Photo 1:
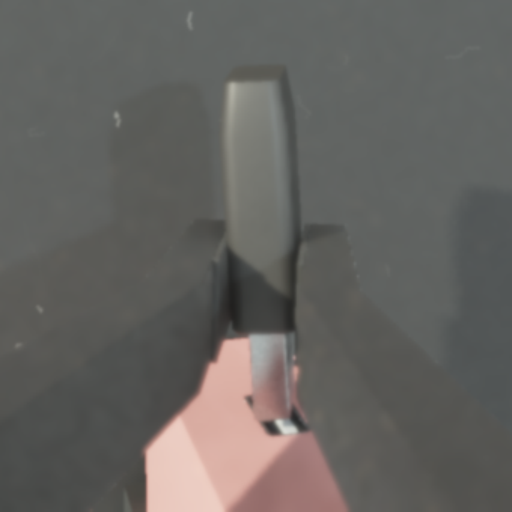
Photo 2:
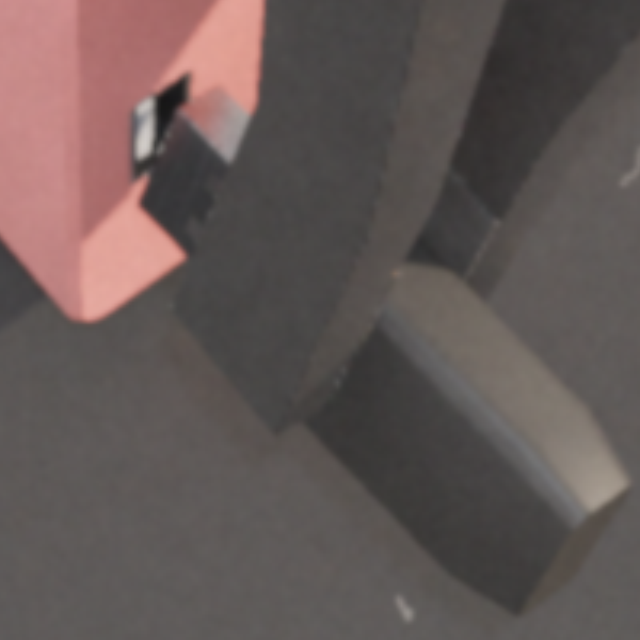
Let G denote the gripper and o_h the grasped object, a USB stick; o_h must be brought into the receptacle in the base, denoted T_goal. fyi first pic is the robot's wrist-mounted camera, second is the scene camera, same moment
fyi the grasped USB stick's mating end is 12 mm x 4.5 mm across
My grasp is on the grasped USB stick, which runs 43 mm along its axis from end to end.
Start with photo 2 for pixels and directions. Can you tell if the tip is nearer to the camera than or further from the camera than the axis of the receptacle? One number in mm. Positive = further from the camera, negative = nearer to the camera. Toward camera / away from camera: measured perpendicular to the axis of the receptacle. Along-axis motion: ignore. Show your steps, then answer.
Photo 2: tip at (176, 143), receptacle at (160, 127)
Photo 1: tip at (275, 400), receptacle at (276, 413)
Let g be the gap along the axis, d the offset away from photo 2's camera, and s the offset to the right in photo 2
s ≈ 0.1 mm
In photo 2 it looks 1.6 mm out along the axis: 0.94 g + 0.34 d = 1.6
In photo 1 it looks -0.1 mm across the axis (right is positive): -0.54 d - 0.84 s = -0.1
Solving: g = 1.7 mm, d = 0.0 mm
So: 0.0

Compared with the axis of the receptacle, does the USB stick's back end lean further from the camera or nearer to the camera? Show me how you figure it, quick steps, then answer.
If it were straight, the USB stick would be seen about 70° from end-on
It's seen about 72° from end-on
Its back end leans 72 - 70 = 2° further from the camera, so its tip points nearer to the camera
So: Further

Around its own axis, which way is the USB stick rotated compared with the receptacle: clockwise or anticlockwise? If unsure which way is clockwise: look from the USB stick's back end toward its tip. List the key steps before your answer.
Across its tip, its midline runs from (154, 156) to (197, 131)
Matched to the receptacle, that would run from (153, 161) to (198, 125)
So it's rolled about 20° clockwise
So: Clockwise
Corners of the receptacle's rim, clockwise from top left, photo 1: (246, 396), (281, 392), (308, 431), (270, 436)
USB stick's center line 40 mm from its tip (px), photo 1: (257, 94)
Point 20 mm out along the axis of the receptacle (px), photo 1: (277, 263)
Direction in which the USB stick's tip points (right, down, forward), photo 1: [0.05, 0.99, 0.16]
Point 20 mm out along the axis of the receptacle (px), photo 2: (331, 323)
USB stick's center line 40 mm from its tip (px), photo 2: (549, 525)
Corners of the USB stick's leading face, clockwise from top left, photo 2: (176, 106), (219, 80), (175, 179), (133, 205)
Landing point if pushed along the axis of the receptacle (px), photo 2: (161, 127)
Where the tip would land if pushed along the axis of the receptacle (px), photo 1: (275, 413)

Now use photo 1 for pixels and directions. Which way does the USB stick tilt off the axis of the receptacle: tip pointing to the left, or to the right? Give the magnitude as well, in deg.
Right, 3°

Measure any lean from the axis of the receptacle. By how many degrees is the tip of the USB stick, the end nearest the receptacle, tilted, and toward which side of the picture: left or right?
3° to the right
